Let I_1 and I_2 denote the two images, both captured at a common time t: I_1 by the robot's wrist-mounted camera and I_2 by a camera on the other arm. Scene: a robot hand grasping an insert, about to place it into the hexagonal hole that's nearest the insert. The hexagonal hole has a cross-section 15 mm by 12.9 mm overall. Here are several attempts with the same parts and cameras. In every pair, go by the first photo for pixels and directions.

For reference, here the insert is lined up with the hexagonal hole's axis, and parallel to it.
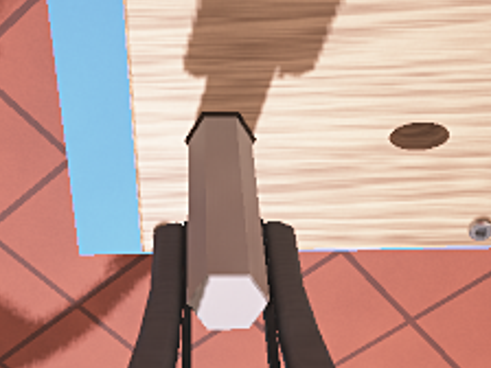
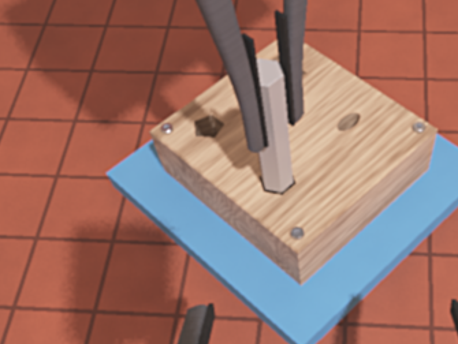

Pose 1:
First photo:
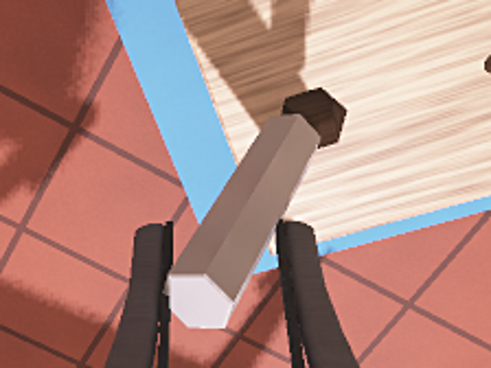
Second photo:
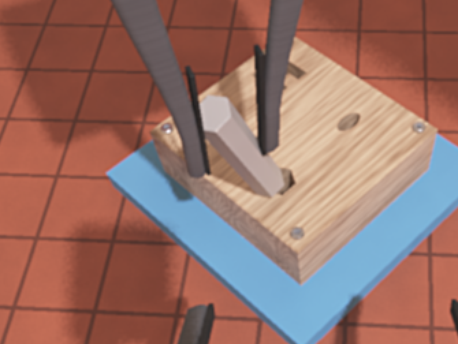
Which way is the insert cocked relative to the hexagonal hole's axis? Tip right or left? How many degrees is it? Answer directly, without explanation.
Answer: 19° right

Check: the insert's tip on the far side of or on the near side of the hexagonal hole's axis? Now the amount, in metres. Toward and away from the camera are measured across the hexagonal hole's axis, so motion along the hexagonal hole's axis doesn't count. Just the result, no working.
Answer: 0.002 m to the far side

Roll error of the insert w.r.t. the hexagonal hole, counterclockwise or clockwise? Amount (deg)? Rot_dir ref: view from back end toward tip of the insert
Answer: 5° clockwise

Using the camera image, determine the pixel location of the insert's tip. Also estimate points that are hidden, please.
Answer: [291, 138]

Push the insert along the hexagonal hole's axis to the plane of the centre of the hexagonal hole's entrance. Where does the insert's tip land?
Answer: [290, 131]

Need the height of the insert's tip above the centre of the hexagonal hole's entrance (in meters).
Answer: 0.004

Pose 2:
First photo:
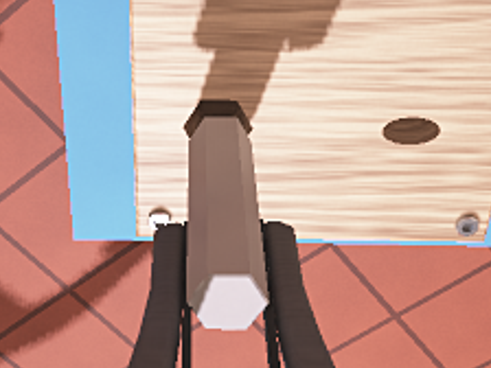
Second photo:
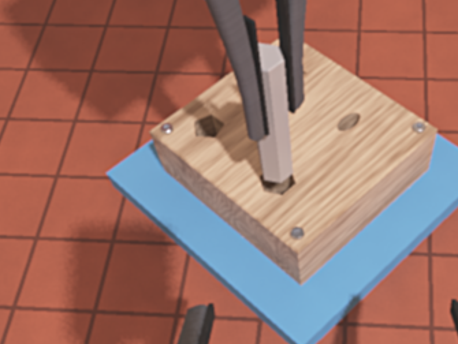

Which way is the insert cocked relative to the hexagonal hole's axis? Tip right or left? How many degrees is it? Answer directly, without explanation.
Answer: 0°

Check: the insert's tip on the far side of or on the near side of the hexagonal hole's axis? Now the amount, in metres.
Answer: 0.000 m

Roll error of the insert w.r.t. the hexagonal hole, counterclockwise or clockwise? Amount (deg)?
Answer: 0°

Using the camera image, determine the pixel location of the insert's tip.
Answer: [220, 140]

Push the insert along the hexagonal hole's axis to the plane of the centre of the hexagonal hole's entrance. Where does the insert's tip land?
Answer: [219, 128]

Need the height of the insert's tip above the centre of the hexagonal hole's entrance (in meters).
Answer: 0.005

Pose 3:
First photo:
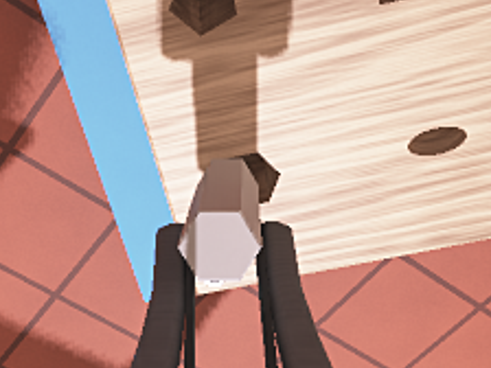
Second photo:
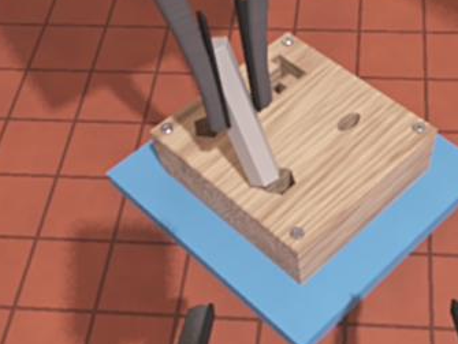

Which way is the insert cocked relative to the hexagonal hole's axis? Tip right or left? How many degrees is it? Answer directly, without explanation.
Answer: 2° right

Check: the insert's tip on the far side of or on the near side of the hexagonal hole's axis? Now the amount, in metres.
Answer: 0.002 m to the near side

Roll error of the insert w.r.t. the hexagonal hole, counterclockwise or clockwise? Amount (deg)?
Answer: 12° clockwise

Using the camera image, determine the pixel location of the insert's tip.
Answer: [227, 184]

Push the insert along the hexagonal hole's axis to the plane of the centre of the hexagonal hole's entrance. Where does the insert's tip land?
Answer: [226, 176]

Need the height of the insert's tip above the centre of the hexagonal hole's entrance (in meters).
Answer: 0.003

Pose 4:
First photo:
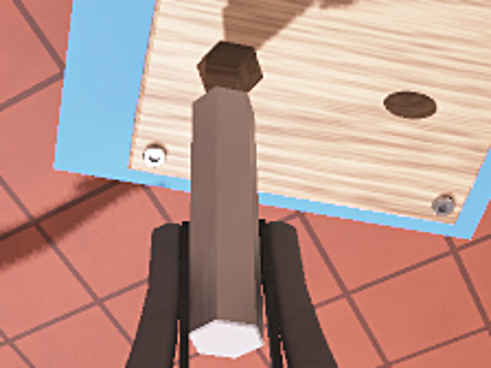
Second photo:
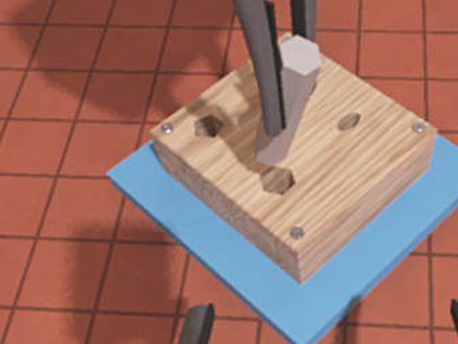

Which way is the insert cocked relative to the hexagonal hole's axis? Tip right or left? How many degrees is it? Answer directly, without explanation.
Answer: 2° right

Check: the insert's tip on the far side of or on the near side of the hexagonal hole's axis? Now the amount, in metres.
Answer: 0.001 m to the near side

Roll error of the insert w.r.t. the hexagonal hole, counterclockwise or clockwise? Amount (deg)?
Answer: 4° clockwise

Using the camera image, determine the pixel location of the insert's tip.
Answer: [223, 107]

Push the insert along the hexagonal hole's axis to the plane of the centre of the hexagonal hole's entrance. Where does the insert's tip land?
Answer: [221, 70]

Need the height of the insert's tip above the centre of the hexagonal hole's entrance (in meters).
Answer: 0.018

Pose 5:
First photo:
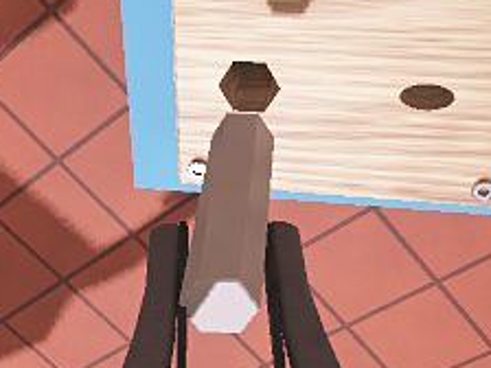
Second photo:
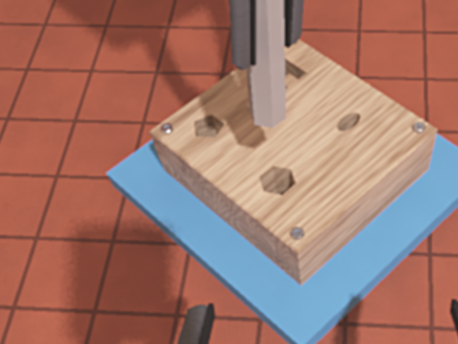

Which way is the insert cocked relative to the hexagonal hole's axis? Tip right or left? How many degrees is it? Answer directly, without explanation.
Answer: 3° left

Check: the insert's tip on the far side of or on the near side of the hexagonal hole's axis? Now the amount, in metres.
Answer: 0.004 m to the near side

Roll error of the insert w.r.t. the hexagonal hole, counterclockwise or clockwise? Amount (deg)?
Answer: 1° counterclockwise

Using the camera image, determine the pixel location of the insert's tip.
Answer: [242, 136]

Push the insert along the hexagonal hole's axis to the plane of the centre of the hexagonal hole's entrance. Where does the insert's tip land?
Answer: [259, 74]

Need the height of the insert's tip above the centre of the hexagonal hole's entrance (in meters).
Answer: 0.030
